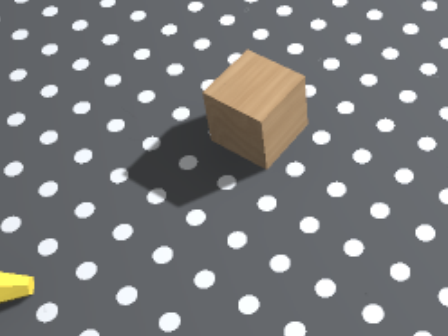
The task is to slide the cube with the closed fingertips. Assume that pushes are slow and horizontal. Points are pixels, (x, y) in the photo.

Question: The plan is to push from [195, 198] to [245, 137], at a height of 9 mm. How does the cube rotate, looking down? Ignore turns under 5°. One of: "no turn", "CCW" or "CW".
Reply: no turn
